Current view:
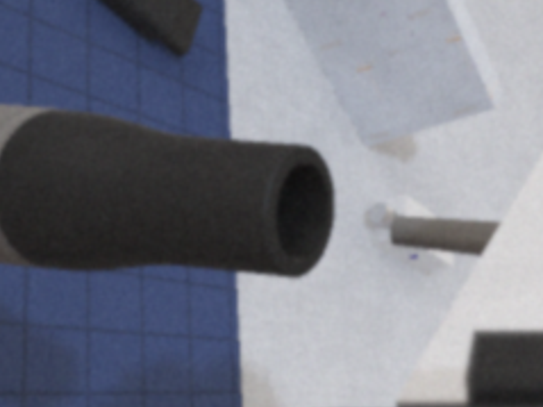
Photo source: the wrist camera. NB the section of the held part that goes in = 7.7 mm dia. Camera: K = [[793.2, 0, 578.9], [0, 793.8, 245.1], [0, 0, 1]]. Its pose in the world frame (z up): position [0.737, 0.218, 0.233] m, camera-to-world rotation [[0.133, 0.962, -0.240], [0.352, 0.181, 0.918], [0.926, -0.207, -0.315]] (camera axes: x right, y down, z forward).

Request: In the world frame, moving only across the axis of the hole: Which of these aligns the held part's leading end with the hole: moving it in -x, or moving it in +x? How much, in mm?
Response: +x, 2.9 mm
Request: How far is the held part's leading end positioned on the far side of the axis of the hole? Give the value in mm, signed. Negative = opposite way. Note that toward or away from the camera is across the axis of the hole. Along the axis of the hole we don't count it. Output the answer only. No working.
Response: 23.2
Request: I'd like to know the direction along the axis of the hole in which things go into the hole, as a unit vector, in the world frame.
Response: [-0.26, -0.20, -0.95]
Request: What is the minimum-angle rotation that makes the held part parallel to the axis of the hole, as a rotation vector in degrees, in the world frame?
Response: [0, 0, 0]
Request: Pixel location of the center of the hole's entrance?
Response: [303, 211]
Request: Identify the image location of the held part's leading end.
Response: [396, 230]
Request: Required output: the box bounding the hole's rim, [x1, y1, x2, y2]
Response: [276, 162, 328, 261]
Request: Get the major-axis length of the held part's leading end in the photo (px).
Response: 31 px
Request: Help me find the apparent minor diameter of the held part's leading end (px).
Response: 13 px
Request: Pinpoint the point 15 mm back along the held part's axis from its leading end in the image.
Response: [469, 237]
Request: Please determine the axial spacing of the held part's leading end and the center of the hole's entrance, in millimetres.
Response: 6.7 mm
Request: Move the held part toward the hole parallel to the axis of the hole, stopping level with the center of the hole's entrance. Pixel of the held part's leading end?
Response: [364, 227]
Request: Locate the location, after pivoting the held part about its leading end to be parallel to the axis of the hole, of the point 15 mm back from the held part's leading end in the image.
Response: [469, 237]
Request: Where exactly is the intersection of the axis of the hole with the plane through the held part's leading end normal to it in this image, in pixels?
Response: [341, 215]
